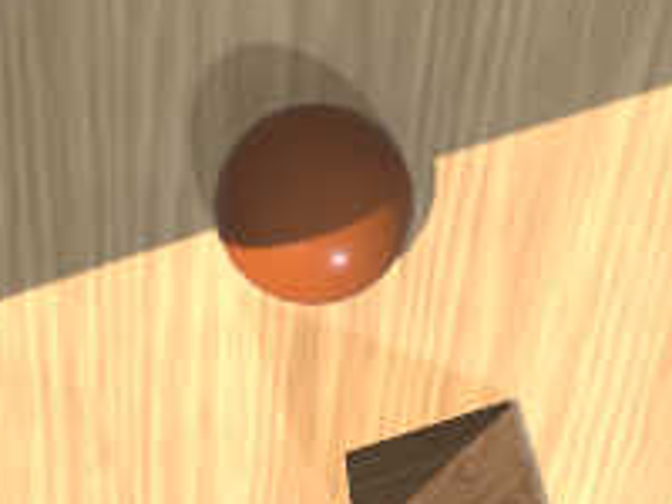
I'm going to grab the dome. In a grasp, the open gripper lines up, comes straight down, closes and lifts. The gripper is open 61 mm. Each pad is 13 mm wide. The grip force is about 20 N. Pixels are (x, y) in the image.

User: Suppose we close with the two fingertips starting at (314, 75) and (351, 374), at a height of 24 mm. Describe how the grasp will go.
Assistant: The fingers miss it, and close on air.
